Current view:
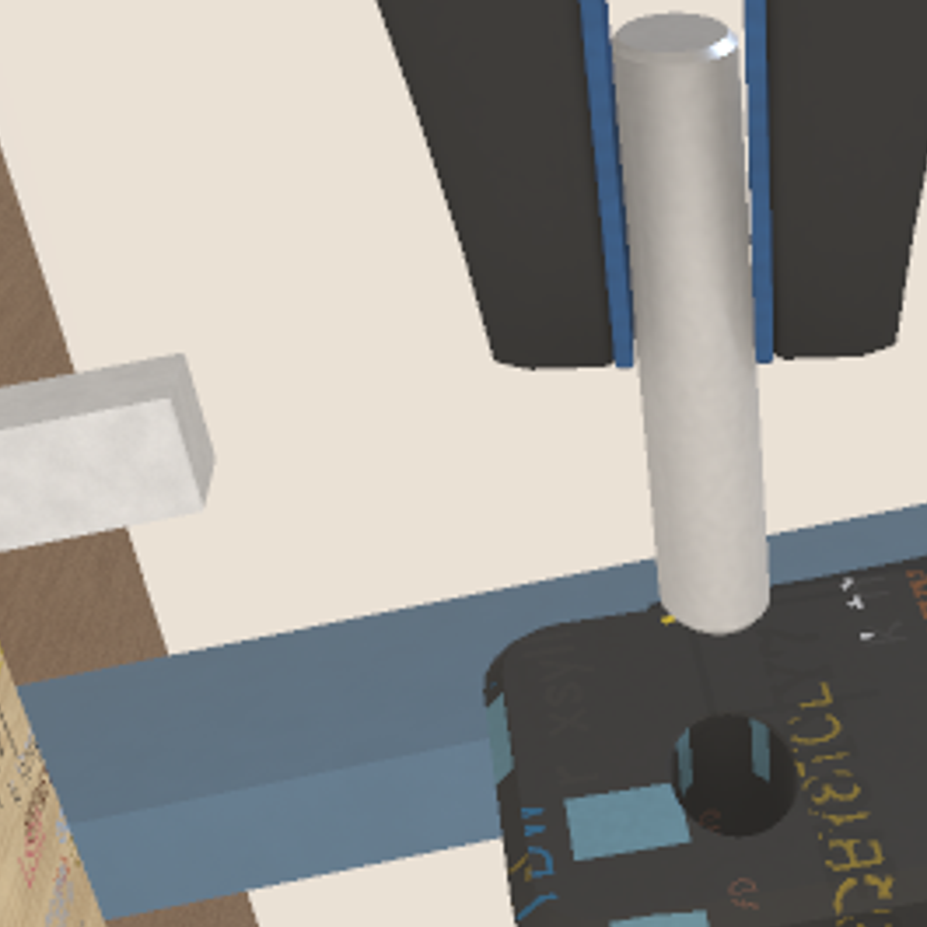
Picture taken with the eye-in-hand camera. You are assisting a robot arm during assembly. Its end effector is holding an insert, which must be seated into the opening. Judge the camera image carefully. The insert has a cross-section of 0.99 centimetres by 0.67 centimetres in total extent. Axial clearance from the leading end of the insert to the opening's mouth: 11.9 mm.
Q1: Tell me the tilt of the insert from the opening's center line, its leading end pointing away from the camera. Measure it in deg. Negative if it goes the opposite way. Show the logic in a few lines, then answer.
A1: Leading end at [714, 598]
30 mm back along its center line: [677, 106]
If it were straight, that would be at [685, 149]
The difference has a component of 53.6 px further from the camera
At about 9.09 px/mm, that's 53.6 / 9.09 = 5.9 mm
Its tail end leans asin(5.9 / 30) = 11° that way, so its leading end points nearer to the camera
So: -11
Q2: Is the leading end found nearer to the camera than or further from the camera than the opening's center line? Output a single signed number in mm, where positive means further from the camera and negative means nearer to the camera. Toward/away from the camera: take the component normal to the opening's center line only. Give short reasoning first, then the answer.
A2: Leading end at [714, 598], opening at [732, 771]
Gap along the axis ≈ 11.9 mm
Pushed straight in, it lands at [723, 734]
Its miss has a component of 36.8 px further from the camera
Scale that way ≈ 10.8 px/mm
Offset = 36.8 / 10.8 = 3.4 mm
So: 3.4
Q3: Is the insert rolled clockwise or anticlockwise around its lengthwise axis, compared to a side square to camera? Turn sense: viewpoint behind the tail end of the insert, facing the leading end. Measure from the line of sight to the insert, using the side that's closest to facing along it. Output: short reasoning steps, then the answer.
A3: Across its leading end, its midline runs from [669, 605] to [759, 592]
Square to the camera, that would run from [669, 602] to [760, 595]
So it's rolled about 8° anticlockwise
So: Anticlockwise
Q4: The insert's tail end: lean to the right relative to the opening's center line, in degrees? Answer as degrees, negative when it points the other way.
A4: -1
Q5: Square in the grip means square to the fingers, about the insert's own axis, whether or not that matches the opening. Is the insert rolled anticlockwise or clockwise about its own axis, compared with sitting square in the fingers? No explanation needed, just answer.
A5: Anticlockwise
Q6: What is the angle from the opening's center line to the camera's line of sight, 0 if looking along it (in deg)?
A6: 44
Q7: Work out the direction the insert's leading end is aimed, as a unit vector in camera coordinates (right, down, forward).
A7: [0.07, 0.83, 0.55]
